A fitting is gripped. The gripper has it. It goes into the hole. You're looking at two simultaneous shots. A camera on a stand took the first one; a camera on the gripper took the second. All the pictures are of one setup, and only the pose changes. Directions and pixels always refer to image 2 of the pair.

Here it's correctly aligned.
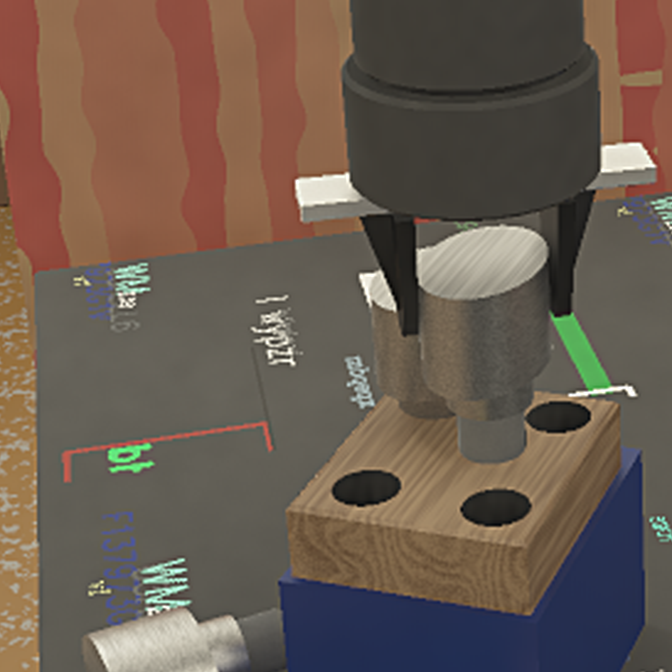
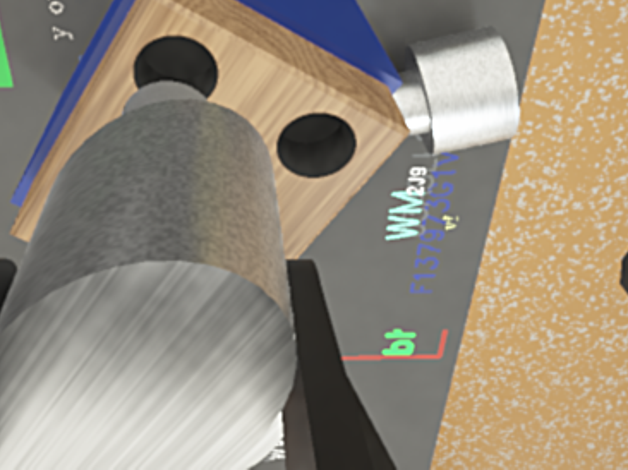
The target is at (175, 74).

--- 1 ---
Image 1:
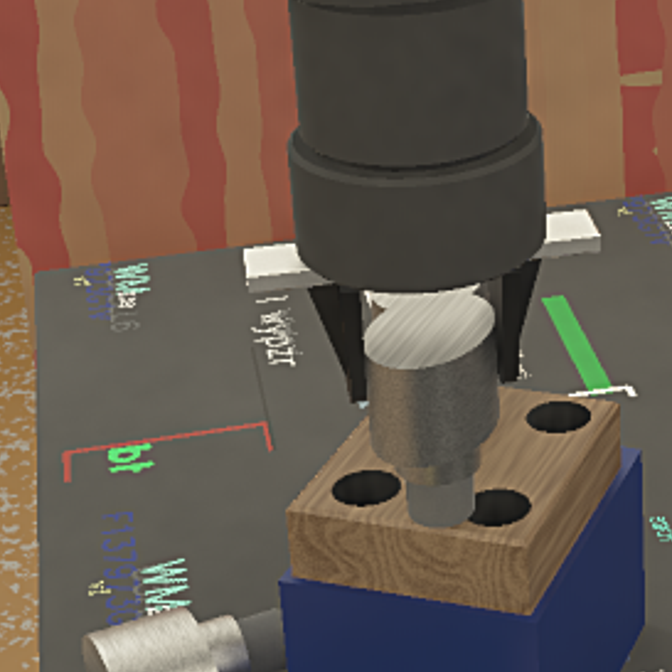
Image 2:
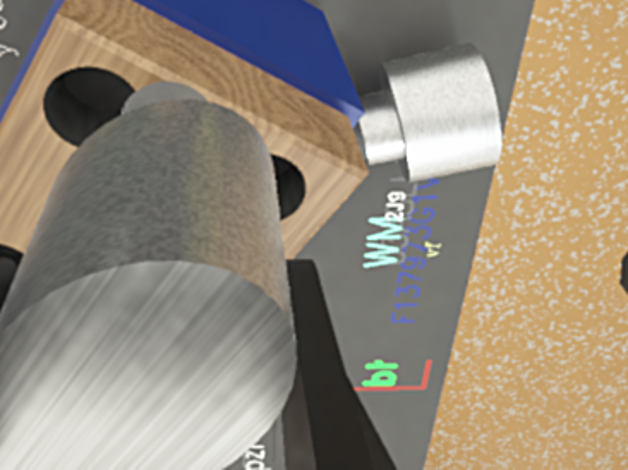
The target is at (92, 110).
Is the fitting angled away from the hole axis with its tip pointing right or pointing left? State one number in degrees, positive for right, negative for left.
0
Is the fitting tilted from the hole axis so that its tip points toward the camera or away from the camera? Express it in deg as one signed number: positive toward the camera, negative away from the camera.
0
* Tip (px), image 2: (168, 120)
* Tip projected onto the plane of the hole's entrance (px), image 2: (169, 119)

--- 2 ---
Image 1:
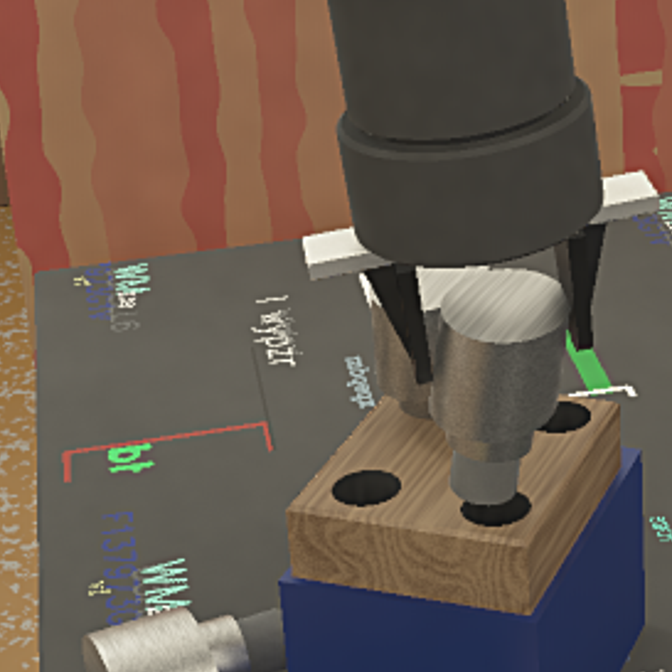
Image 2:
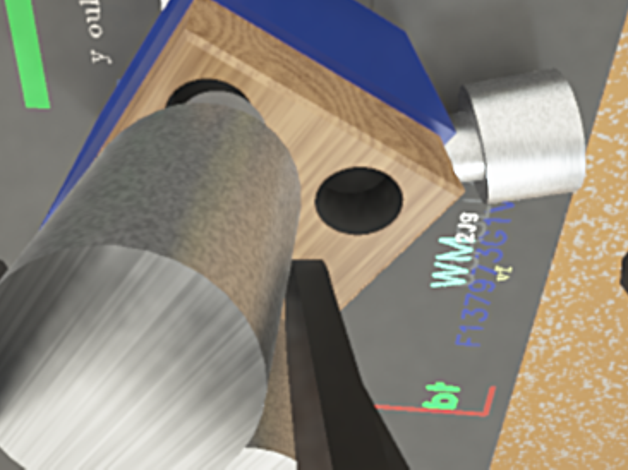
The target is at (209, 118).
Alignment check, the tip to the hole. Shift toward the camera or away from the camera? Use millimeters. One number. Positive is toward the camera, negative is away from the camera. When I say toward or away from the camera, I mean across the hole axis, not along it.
-3.5
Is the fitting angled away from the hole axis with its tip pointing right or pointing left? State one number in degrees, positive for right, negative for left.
9
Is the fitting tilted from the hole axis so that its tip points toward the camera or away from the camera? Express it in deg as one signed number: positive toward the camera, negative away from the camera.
-1
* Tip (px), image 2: (223, 131)
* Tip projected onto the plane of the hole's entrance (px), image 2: (226, 109)

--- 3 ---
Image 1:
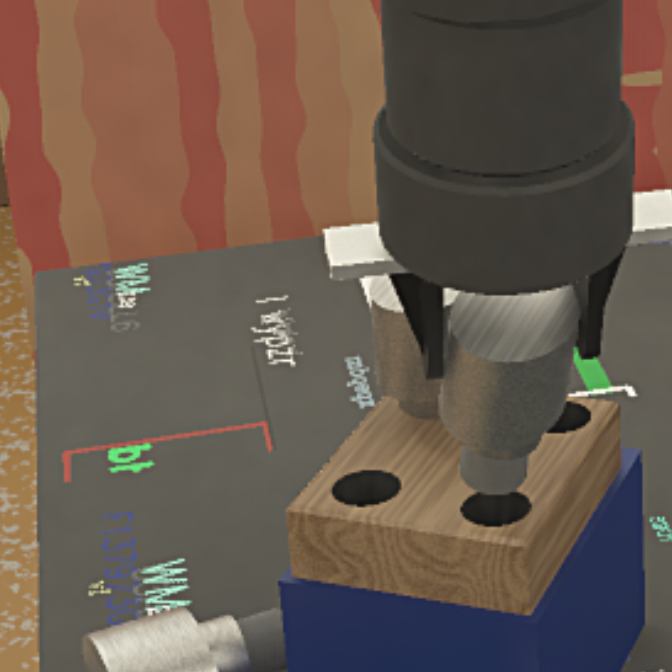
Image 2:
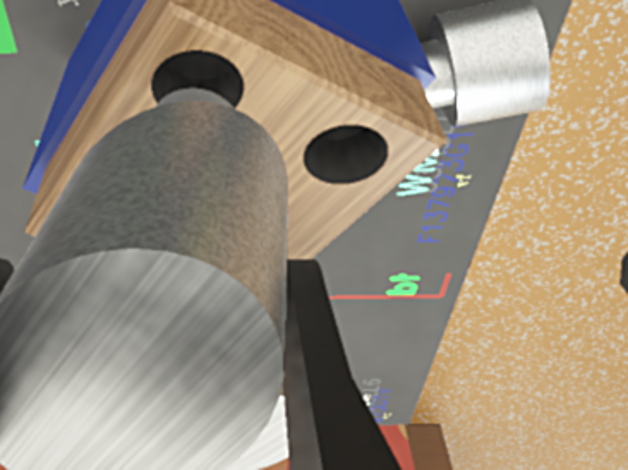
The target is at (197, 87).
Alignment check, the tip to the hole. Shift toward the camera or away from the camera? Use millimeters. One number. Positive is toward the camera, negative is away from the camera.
3.2
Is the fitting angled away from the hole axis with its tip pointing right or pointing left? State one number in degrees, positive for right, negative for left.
8
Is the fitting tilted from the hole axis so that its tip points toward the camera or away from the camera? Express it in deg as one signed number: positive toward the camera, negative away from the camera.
-11
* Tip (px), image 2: (196, 128)
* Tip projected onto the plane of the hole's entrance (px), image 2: (198, 98)

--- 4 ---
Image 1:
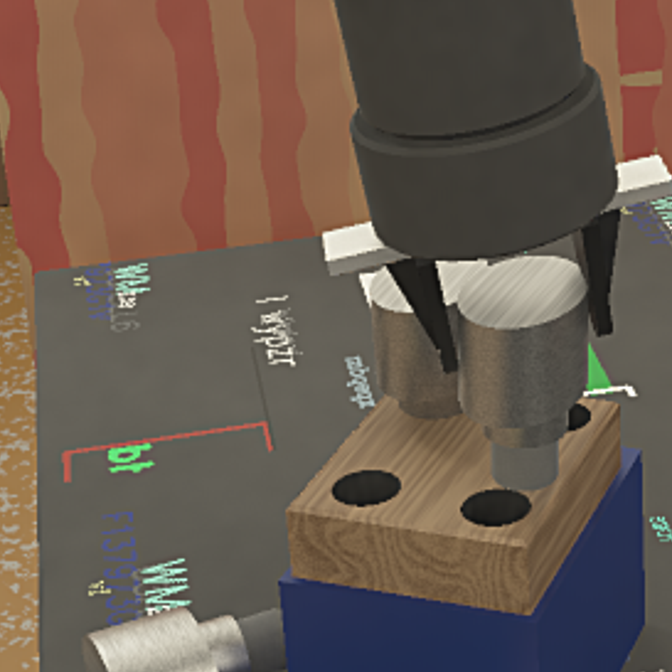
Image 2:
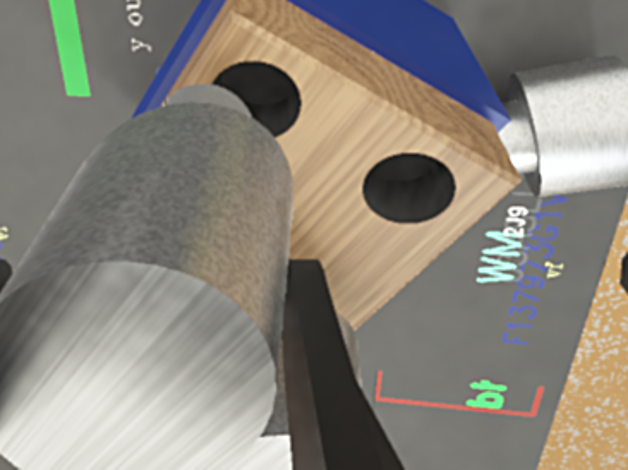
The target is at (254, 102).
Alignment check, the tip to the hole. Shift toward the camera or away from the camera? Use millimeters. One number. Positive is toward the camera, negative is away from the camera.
1.9
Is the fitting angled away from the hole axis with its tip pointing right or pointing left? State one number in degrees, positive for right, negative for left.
2
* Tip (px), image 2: (207, 123)
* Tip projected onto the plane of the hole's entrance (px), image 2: (214, 99)
